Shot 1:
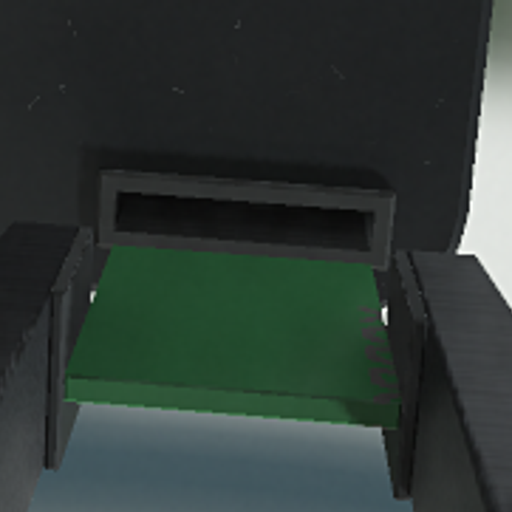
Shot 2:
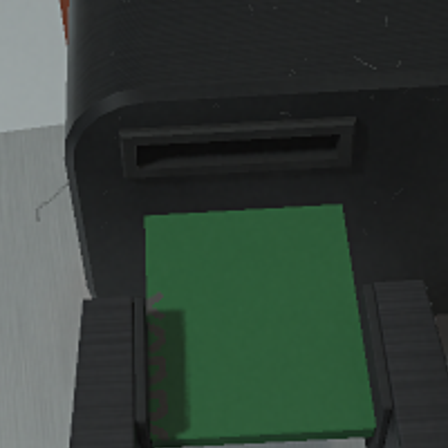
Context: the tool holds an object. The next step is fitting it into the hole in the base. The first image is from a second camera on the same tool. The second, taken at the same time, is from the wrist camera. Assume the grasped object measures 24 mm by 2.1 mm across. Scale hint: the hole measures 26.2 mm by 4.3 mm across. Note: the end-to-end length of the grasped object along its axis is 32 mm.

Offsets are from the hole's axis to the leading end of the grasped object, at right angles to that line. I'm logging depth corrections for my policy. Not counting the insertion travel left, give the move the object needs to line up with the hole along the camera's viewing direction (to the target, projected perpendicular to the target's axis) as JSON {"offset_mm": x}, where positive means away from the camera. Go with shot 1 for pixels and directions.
{"offset_mm": -0.9}
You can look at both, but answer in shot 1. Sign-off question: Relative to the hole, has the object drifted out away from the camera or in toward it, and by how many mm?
Out away from the camera, 0.9 mm
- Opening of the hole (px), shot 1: (243, 221)
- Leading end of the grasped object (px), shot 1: (240, 264)
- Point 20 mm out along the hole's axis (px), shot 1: (238, 284)
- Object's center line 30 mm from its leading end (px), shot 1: (231, 391)
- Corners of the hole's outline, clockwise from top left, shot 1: (115, 191), (375, 211), (371, 252), (113, 231)
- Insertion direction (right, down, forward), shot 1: [0.09, -0.23, 0.97]
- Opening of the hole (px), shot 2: (237, 152)
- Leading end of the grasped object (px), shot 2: (243, 214)
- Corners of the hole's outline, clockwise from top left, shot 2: (134, 145), (340, 134), (337, 158), (137, 169)
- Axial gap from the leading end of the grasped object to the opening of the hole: 11.5 mm
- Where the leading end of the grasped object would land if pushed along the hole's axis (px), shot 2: (237, 147)
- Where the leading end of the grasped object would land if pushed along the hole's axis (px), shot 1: (242, 229)
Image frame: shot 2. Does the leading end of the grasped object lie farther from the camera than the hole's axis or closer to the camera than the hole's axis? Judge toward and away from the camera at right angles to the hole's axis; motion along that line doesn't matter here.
Closer
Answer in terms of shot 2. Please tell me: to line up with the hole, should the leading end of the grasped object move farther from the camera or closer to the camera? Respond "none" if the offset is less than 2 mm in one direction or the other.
none
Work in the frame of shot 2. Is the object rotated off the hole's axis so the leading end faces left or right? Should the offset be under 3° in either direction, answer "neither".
neither
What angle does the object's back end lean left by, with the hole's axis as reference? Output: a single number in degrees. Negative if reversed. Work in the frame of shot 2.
0
